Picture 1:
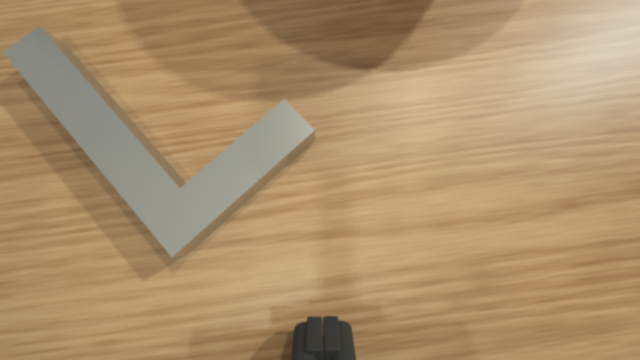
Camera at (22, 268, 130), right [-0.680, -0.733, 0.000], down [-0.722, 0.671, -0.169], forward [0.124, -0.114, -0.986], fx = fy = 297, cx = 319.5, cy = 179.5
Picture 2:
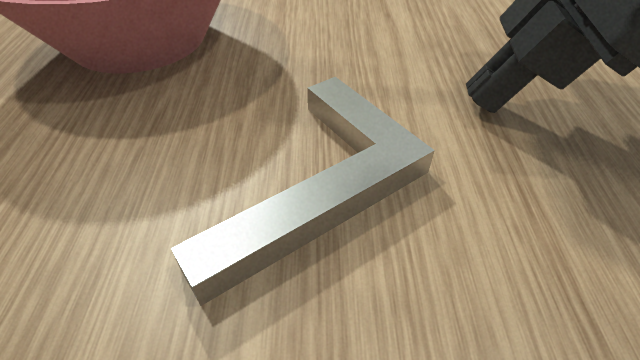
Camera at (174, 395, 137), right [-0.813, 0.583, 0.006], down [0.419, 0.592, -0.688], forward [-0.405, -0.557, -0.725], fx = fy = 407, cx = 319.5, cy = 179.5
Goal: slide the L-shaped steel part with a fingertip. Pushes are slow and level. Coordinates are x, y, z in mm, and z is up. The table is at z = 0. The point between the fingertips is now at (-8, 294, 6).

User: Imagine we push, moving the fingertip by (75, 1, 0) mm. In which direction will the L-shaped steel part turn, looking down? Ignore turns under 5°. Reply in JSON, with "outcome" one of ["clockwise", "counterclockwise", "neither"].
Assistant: {"outcome": "neither"}

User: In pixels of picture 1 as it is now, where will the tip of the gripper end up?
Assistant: (198, 197)

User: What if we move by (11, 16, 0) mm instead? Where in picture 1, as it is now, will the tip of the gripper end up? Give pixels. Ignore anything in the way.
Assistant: (273, 342)
